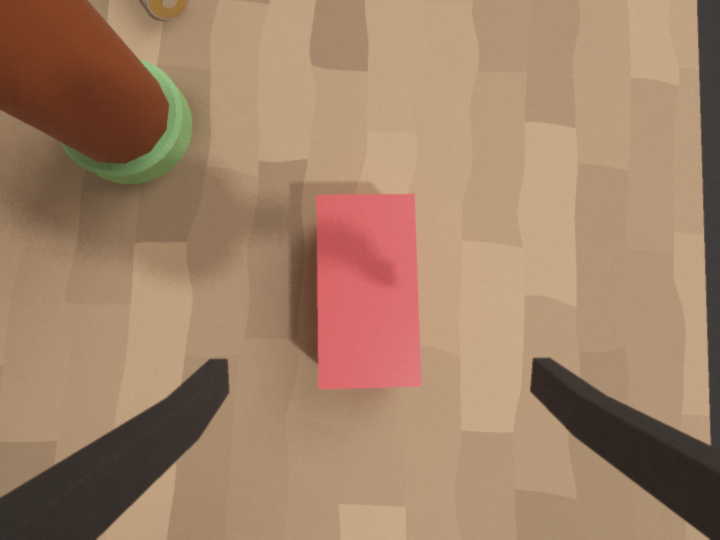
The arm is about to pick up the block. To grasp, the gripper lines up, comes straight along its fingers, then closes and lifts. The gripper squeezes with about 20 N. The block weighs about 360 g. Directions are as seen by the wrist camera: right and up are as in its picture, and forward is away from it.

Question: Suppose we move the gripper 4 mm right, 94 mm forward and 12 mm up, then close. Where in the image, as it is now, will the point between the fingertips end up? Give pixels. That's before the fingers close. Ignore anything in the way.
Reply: [379, 308]

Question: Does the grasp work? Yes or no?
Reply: No

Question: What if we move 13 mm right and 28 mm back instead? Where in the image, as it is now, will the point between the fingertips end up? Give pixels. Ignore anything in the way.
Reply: [440, 406]

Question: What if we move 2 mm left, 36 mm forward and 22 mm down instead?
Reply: [372, 403]

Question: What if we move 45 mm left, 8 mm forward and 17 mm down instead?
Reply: [251, 418]

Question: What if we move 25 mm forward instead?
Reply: [377, 358]

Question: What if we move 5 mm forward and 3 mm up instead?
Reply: [380, 362]

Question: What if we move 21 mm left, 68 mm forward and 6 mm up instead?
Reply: [331, 325]

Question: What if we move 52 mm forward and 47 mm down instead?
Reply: [375, 447]
